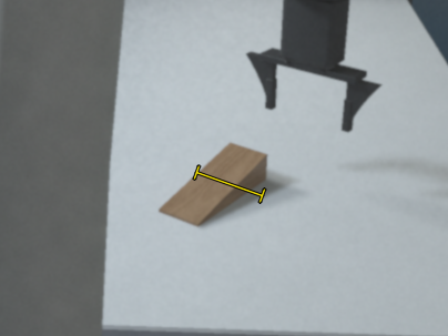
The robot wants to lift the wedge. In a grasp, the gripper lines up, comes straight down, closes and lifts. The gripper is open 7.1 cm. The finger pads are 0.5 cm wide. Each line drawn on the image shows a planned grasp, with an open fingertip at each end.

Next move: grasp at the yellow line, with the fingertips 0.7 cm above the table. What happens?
It's held firmly, and lifts cleanly.
